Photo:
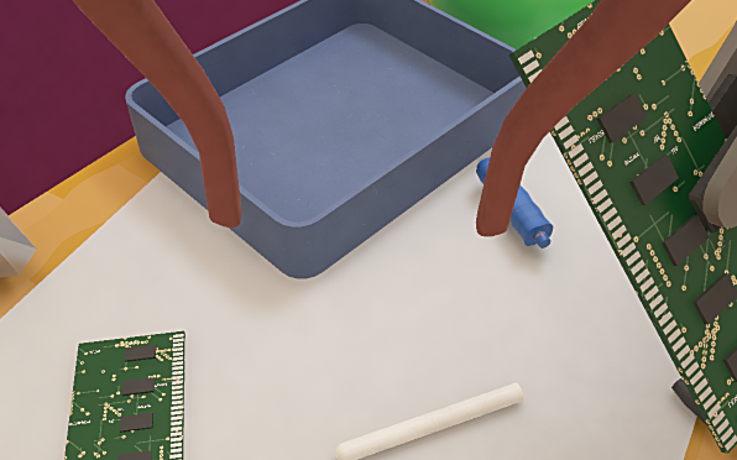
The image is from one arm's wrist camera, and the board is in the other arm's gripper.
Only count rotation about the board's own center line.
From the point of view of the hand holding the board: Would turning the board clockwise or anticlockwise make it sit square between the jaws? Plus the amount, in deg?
22° anticlockwise
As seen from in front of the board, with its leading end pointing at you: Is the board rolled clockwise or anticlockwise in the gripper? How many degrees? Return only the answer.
22° anticlockwise
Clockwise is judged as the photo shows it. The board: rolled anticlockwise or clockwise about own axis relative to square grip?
Anticlockwise
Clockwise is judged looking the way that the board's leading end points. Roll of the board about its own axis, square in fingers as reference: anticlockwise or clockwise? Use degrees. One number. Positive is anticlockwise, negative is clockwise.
-22
